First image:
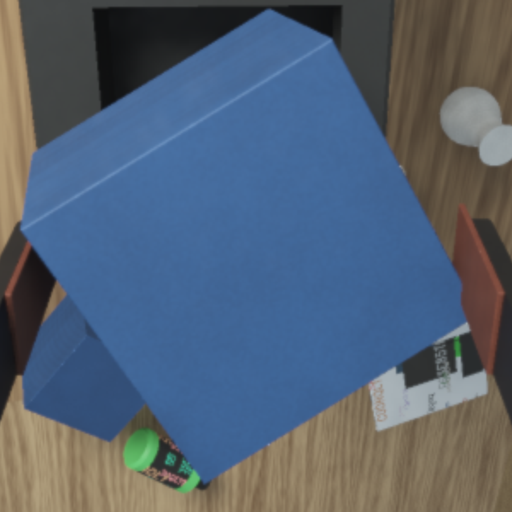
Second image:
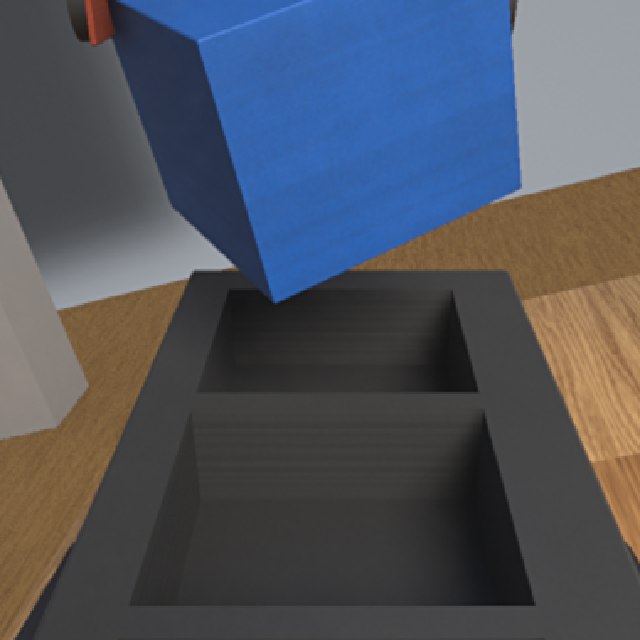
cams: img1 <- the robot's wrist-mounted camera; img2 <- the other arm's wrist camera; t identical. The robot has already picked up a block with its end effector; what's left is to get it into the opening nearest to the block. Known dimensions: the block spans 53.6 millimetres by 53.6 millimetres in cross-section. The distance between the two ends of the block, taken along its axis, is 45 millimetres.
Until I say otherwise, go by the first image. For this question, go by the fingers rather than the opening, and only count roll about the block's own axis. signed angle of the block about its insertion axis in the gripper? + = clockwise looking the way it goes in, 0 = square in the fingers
-29°
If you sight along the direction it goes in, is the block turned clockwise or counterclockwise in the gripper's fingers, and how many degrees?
Counterclockwise, 29 degrees
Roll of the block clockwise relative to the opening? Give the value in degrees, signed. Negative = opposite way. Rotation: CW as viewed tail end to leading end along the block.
-28
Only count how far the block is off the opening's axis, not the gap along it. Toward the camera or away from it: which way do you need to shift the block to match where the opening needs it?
Toward
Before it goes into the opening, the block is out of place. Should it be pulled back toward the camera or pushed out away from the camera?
Pulled back
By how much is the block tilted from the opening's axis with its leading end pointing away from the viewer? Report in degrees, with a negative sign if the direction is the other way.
11
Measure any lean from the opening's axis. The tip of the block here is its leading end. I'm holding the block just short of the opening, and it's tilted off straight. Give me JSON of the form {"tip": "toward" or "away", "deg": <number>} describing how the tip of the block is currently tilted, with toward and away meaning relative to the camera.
{"tip": "away", "deg": 11}
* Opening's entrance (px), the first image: (219, 121)
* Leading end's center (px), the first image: (219, 191)
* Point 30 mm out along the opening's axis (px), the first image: (215, 180)
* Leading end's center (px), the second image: (334, 198)
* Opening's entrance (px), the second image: (339, 334)
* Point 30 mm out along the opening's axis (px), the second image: (338, 197)
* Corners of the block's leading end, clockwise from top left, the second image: (171, 207), (379, 119), (522, 189), (274, 304)
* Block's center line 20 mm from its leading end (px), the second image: (313, 101)
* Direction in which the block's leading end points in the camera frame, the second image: [0.19, 0.73, 0.66]
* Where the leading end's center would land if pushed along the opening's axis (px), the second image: (336, 328)
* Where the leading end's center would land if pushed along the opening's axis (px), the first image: (223, 133)
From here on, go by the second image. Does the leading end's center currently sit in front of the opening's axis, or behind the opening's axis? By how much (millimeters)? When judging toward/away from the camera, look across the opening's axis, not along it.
3.1 mm behind
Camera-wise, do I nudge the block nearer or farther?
nearer
